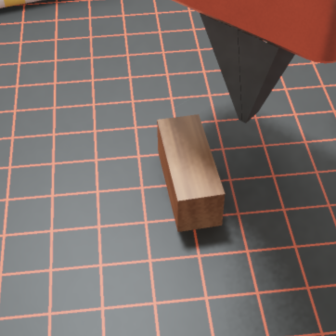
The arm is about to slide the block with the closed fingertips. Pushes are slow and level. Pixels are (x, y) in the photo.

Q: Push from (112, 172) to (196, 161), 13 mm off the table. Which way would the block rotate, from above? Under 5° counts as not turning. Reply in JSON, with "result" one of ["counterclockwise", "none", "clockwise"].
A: {"result": "clockwise"}
